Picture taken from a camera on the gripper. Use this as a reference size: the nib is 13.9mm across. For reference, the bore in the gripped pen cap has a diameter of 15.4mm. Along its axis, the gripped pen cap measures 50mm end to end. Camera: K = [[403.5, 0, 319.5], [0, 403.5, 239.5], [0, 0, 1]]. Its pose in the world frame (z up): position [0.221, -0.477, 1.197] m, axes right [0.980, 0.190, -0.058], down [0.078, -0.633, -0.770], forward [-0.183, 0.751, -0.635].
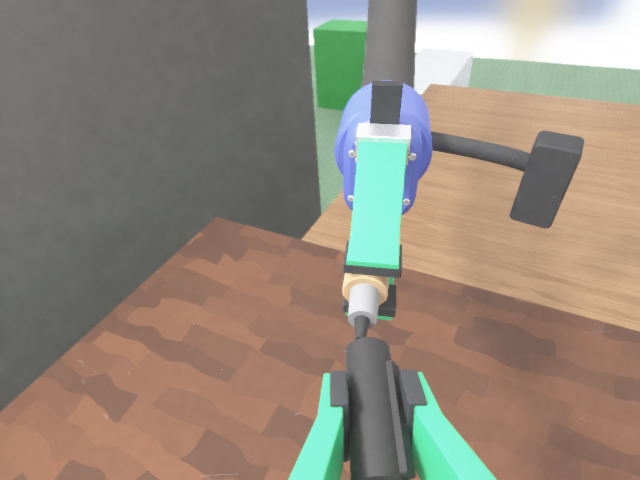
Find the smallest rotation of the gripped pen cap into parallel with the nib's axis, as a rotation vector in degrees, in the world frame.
[1, 0, -8]
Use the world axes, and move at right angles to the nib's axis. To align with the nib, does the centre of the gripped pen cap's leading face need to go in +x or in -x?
-x
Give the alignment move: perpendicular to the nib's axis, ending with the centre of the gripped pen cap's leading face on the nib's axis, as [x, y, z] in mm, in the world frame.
[-3.4, -0.1, -0.6]
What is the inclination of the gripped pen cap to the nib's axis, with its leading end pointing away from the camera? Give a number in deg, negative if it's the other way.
+1
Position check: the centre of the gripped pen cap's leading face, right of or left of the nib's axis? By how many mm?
Right, 3.4 mm
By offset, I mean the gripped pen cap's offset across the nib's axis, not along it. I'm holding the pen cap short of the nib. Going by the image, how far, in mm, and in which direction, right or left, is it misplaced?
3.4 mm, right
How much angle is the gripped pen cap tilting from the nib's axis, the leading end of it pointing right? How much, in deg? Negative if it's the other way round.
-8
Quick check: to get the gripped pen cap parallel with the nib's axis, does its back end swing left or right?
Left
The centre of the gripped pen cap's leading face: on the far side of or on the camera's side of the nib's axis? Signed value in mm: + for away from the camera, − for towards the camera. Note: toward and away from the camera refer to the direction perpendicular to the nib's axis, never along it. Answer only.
-0.8
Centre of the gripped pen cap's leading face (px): x=367, y=350
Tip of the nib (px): x=360, y=340
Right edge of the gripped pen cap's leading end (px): x=389, y=350
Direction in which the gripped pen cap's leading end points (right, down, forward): [0.01, -0.63, 0.78]
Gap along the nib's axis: 5.0 mm
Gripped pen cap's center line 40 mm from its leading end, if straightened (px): x=359, y=453
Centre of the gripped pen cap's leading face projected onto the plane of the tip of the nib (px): x=368, y=340
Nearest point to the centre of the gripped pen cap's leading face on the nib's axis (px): x=359, y=350
